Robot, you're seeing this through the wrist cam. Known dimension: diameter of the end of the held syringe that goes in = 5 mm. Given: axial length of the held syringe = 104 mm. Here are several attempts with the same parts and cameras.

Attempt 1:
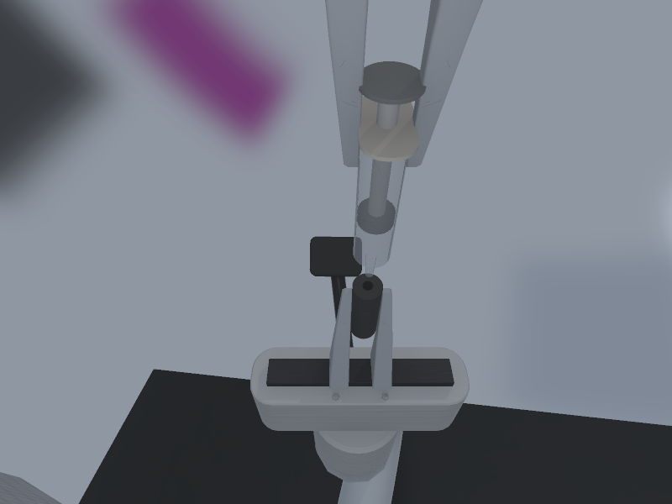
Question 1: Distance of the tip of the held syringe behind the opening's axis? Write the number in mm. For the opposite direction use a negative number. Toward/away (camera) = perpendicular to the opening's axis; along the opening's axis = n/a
0.0

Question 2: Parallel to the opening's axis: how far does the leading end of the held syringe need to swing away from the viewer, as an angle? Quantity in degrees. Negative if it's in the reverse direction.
0

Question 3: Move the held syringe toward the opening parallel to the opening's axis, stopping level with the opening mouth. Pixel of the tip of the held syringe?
(367, 285)

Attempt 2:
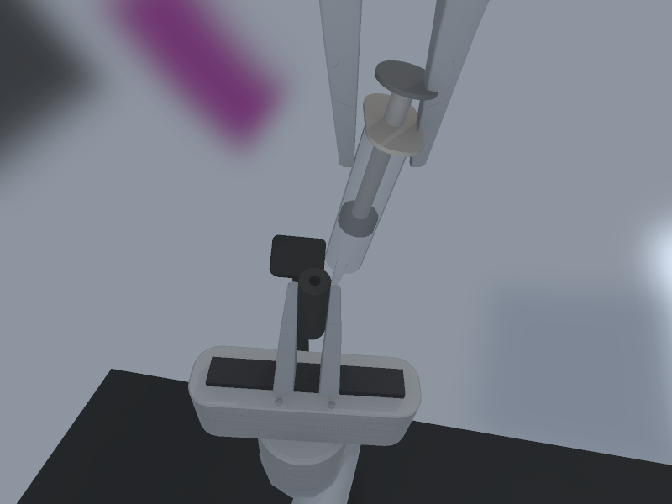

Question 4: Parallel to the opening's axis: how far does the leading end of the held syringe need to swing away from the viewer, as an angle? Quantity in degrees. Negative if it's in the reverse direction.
4

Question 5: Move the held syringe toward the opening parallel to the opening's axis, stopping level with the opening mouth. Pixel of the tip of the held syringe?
(335, 282)
